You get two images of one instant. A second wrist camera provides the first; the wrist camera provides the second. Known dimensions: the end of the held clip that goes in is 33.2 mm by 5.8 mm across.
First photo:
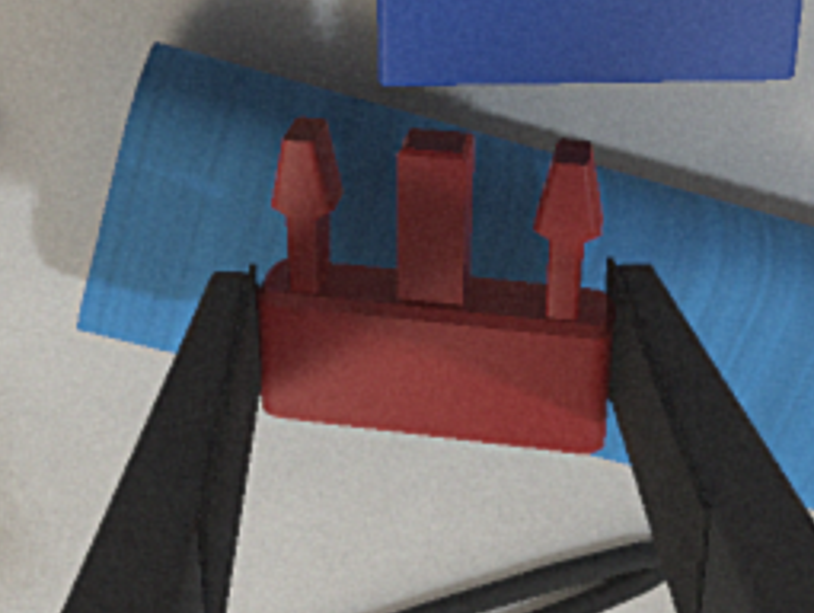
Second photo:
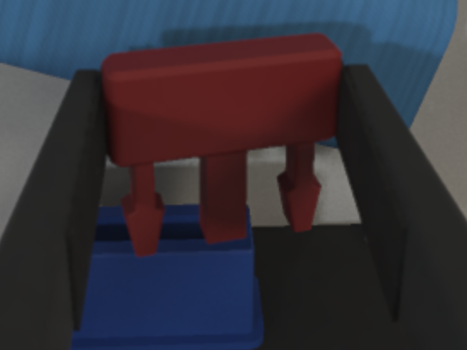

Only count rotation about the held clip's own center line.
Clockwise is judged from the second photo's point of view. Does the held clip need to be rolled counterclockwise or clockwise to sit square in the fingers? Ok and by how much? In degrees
12 degrees clockwise
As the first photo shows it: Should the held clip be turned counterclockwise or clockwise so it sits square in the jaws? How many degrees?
12 degrees counterclockwise
